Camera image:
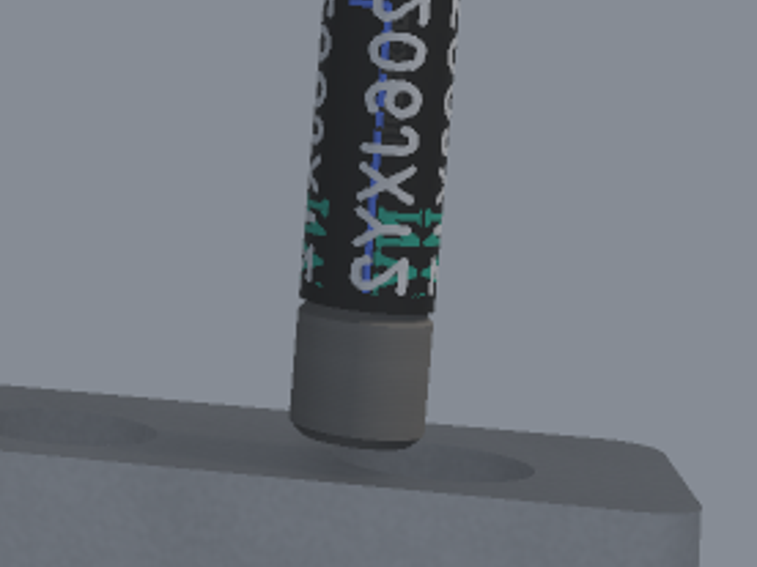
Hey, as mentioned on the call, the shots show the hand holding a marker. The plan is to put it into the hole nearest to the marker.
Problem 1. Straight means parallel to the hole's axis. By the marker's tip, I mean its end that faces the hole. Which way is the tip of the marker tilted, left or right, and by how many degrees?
Left, 1.8 degrees
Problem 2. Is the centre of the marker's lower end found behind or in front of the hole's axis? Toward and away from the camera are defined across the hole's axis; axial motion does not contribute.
In front
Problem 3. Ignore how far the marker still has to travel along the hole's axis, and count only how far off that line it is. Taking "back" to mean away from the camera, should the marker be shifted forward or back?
back
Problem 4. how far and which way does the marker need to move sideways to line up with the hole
6.4 mm right
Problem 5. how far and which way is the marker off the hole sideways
6.4 mm left
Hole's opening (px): [432, 460]
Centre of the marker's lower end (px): [355, 437]
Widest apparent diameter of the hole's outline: 204 px
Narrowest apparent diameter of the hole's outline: 36 px
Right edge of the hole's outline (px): [535, 471]
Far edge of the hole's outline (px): [431, 443]
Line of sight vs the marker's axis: 79.6°
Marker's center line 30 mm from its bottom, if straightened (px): [373, 82]
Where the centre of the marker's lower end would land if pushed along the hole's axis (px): [353, 465]
